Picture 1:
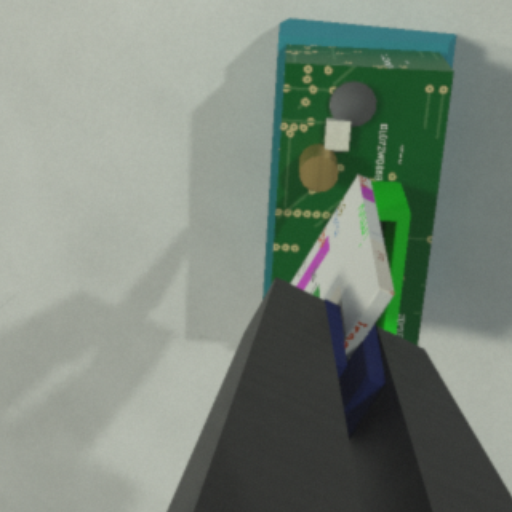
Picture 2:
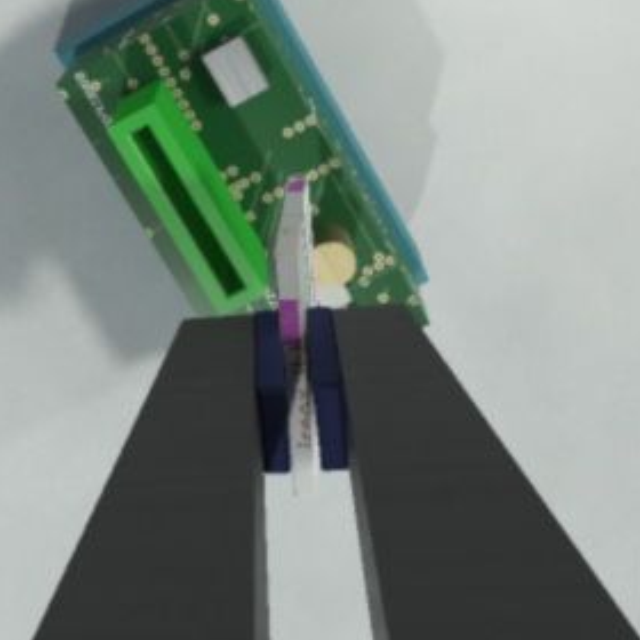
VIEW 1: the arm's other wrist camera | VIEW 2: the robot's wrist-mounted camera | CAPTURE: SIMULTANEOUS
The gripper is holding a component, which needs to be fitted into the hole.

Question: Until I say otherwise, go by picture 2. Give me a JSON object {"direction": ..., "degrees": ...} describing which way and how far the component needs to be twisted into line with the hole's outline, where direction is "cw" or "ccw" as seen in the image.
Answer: {"direction": "ccw", "degrees": 24}
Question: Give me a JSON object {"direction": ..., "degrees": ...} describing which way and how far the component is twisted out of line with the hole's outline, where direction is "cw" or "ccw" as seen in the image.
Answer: {"direction": "cw", "degrees": 24}
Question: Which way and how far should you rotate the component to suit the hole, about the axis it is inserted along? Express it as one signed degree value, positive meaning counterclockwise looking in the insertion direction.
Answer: +24°
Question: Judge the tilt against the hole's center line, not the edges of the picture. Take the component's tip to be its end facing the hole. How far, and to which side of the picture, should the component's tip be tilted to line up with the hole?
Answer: 4° to the left
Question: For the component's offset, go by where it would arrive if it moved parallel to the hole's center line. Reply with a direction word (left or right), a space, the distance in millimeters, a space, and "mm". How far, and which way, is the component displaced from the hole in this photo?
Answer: right 15 mm
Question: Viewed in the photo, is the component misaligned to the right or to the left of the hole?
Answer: Right
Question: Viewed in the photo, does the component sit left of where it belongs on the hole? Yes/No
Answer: No
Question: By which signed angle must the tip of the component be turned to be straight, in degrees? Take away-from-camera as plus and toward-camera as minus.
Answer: -4°
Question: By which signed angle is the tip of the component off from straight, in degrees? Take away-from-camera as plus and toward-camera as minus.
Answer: +4°
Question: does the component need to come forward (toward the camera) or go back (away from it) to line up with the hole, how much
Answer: forward, 5 mm
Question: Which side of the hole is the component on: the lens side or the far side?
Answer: the far side
